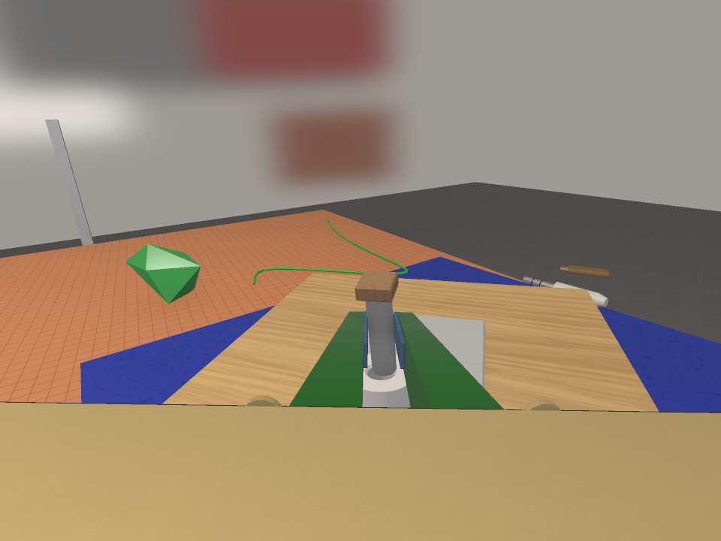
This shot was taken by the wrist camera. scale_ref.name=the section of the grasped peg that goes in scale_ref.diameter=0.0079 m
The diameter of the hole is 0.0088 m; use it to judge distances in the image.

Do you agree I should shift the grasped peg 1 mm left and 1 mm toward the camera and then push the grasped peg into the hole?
No. Swing the grasped peg's top 2° right and 7° away from the camera, pivoting on its leading end. Then make that move, and slide it straight in.
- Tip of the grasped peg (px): (384, 367)
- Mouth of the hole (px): (381, 370)
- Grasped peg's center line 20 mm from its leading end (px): (379, 315)
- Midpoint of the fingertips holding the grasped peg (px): (380, 321)
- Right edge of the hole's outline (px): (394, 370)
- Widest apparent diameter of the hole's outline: 27 px
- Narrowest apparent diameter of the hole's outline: 16 px
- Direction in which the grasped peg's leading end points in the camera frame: [0.09, 0.89, 0.44]
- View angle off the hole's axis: 56°
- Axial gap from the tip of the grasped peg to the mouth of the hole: 1 mm
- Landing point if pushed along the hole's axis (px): (384, 369)
